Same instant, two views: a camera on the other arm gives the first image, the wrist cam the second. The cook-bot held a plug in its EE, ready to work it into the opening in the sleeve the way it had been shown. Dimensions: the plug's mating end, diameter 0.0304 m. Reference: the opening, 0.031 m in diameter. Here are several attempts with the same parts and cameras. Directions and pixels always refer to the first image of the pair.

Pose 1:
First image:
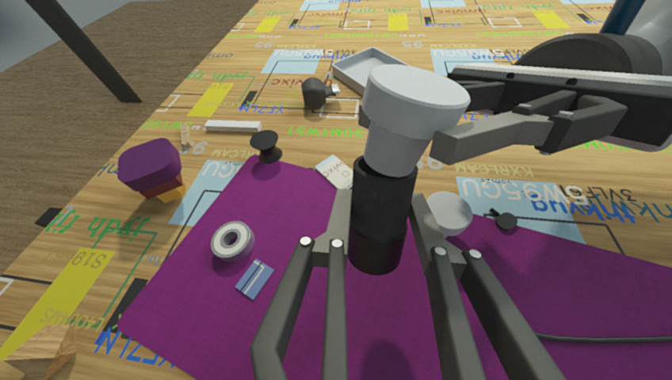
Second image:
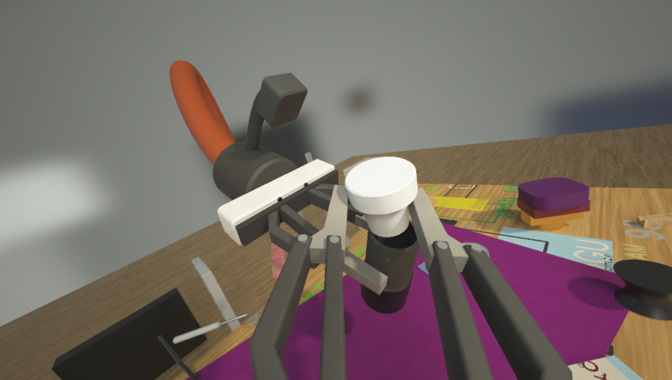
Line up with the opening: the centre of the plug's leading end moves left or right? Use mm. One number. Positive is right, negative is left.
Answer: -2
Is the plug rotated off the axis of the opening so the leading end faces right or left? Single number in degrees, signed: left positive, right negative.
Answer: 11
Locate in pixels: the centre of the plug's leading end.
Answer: (388, 159)
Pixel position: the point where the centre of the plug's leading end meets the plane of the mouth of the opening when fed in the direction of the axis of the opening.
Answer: (387, 169)
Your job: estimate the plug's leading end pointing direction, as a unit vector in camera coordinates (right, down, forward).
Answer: [-0.15, 0.70, 0.70]

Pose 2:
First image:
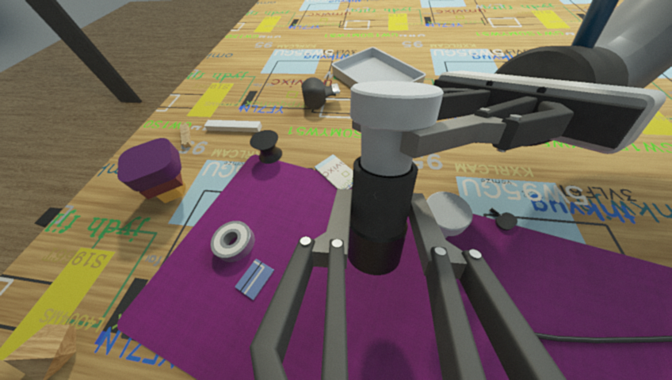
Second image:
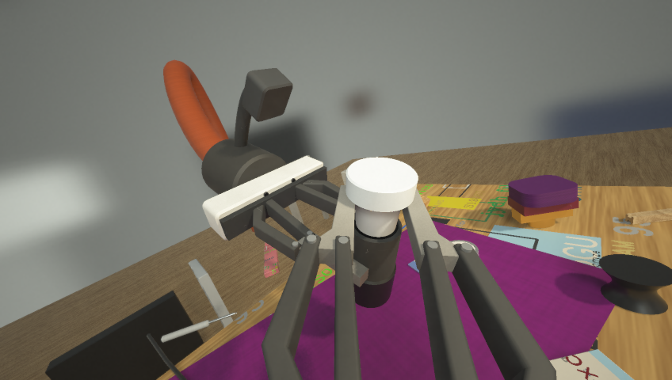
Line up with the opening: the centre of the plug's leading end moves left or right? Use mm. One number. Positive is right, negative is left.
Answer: 0
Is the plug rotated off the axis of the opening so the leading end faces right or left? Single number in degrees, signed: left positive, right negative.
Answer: 0
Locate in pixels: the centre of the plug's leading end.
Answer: (385, 163)
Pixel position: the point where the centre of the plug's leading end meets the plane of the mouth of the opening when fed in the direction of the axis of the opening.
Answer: (385, 164)
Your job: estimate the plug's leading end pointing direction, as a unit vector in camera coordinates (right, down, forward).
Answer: [0.00, 0.84, 0.54]

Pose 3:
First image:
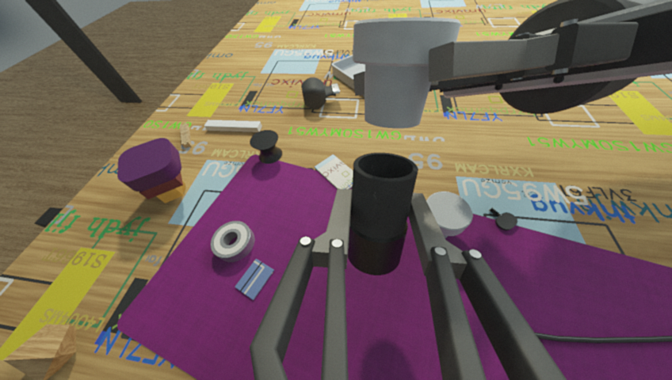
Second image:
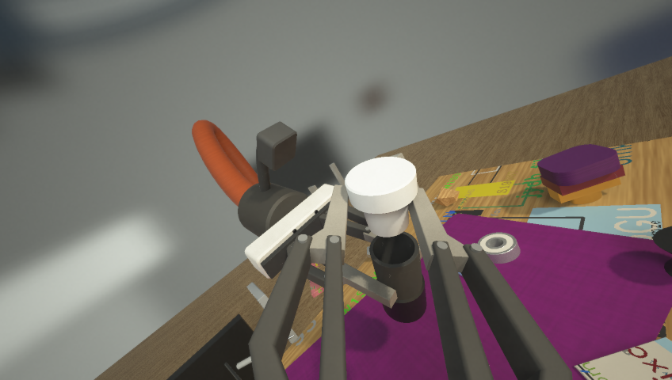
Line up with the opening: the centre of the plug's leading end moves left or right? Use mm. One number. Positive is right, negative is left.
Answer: 0
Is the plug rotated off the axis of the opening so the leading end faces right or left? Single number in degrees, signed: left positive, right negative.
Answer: 0
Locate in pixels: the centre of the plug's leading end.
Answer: (391, 120)
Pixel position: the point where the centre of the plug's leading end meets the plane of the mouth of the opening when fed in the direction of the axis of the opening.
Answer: (385, 165)
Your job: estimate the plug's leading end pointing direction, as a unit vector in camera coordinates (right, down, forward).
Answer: [0.00, 0.84, 0.54]

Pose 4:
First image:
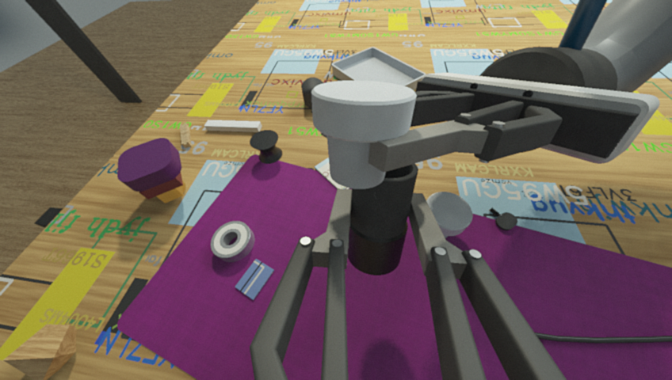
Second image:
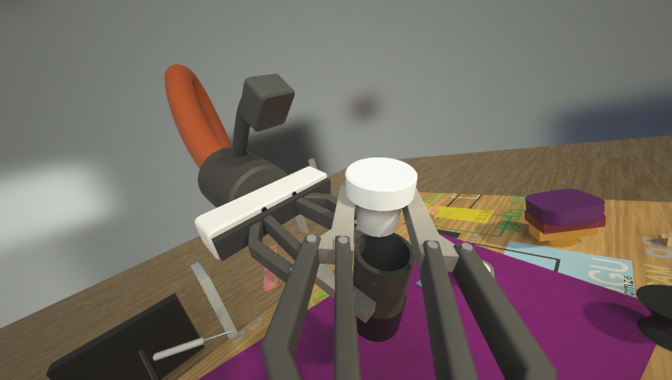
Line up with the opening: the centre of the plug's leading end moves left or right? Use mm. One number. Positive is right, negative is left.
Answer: 15
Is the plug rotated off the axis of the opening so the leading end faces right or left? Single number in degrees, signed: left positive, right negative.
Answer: 1
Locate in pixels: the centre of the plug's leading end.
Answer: (356, 173)
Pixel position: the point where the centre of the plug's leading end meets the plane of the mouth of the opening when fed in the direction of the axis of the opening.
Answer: (356, 177)
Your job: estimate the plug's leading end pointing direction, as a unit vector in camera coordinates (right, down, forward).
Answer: [-0.01, 0.82, 0.57]

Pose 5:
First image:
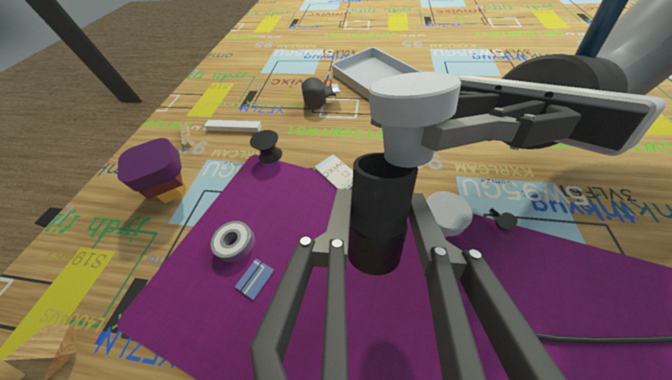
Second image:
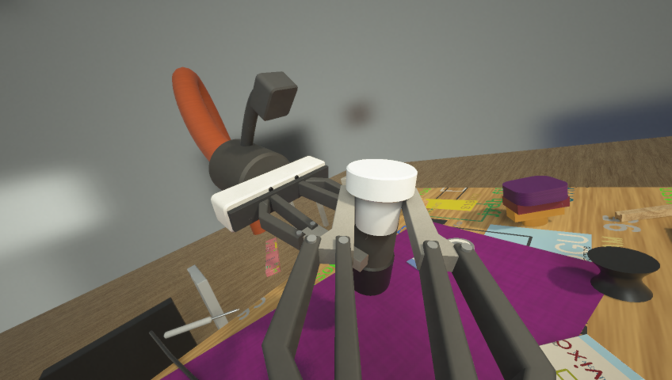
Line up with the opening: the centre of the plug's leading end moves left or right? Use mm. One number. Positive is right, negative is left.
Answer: -12
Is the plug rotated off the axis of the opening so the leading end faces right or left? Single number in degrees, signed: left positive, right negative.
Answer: -7
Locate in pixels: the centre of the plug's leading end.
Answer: (408, 154)
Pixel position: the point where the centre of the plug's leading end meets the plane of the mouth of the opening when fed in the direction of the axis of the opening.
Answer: (407, 158)
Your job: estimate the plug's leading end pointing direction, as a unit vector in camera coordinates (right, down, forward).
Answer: [0.14, 0.79, 0.60]

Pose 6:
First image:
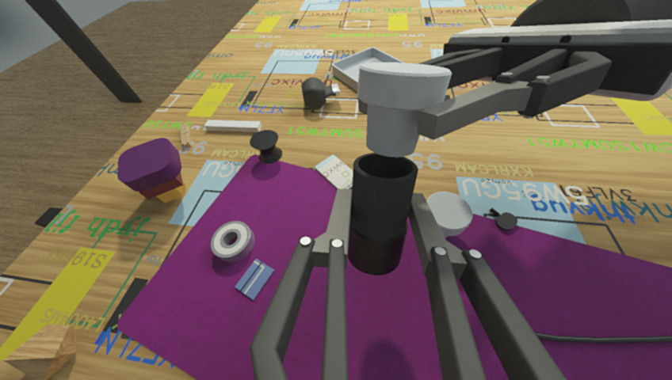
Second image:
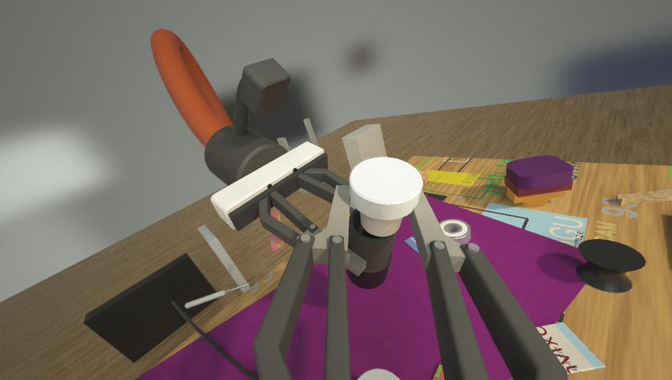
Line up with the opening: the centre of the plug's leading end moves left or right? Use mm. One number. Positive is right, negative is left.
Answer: -1
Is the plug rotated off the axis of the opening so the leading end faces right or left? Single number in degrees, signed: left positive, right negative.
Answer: 2
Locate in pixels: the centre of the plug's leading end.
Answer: (390, 146)
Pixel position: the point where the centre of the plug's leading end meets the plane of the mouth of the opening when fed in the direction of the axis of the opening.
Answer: (388, 159)
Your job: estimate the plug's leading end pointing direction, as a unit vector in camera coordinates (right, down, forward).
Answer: [-0.03, 0.82, 0.57]
